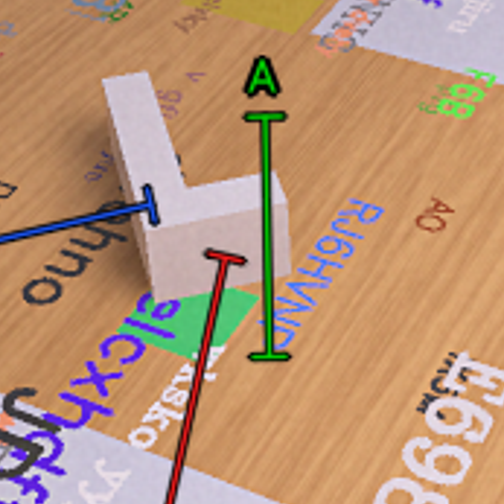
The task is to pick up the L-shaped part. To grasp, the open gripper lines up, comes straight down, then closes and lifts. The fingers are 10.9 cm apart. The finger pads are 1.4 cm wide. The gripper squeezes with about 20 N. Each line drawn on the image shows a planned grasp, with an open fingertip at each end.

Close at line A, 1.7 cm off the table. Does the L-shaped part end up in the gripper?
Yes
